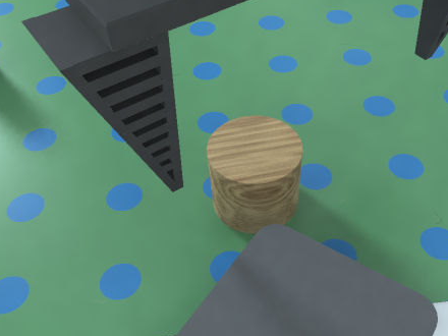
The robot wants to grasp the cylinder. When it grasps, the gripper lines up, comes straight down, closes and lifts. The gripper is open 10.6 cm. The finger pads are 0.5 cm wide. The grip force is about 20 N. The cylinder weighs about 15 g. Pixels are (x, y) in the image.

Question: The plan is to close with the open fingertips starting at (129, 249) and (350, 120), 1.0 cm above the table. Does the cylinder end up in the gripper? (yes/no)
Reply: yes
